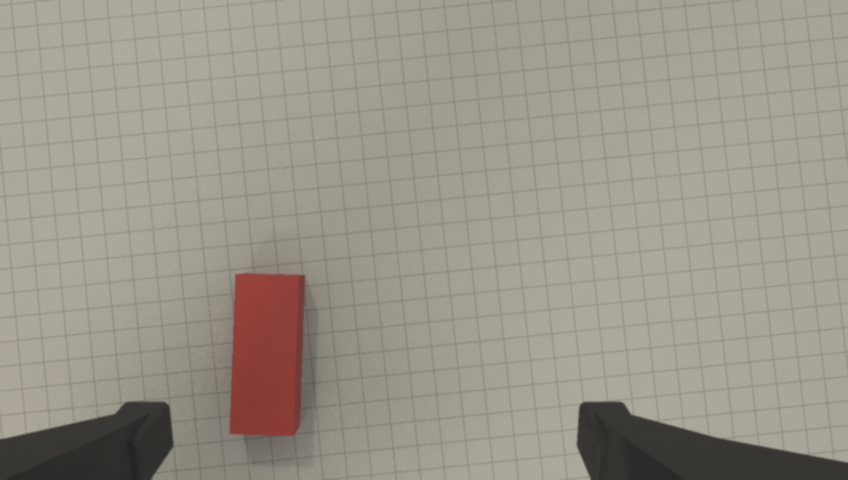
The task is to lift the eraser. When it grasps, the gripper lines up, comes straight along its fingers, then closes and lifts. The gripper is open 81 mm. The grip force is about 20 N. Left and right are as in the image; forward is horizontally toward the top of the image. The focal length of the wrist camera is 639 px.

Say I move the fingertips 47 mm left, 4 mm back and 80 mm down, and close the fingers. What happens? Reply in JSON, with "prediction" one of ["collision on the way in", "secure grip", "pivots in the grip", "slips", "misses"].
{"prediction": "misses"}

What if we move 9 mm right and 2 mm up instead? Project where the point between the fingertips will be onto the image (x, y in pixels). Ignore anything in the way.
[420, 428]

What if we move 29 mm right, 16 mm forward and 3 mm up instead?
[524, 345]

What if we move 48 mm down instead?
[388, 378]

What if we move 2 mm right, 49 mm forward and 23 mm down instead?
[390, 193]
